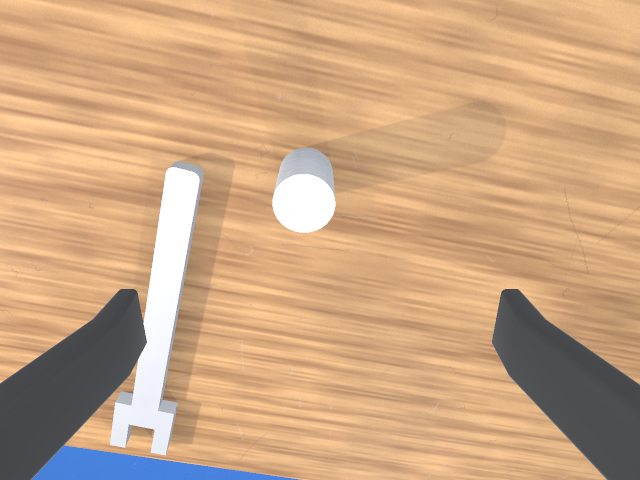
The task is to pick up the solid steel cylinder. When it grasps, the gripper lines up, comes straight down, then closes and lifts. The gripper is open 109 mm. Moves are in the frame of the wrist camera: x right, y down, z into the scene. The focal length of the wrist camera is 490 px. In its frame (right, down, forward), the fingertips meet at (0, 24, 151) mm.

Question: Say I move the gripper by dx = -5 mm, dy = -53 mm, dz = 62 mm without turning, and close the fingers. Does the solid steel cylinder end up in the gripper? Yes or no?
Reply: No

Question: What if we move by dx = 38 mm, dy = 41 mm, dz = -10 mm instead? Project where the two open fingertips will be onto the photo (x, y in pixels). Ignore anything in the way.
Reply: (261, 464) and (639, 464)

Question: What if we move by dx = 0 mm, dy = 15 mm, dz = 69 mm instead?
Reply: (197, 326) and (441, 326)

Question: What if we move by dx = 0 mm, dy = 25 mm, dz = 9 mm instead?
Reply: (152, 388) and (486, 388)

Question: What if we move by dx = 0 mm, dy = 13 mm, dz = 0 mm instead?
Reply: (142, 361) and (496, 361)

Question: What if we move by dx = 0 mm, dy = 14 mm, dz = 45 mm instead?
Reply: (182, 334) and (455, 334)

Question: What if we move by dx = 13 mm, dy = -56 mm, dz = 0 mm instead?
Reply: (185, 136) and (539, 136)

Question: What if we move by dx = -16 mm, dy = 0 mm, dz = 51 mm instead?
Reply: (148, 298) and (413, 298)
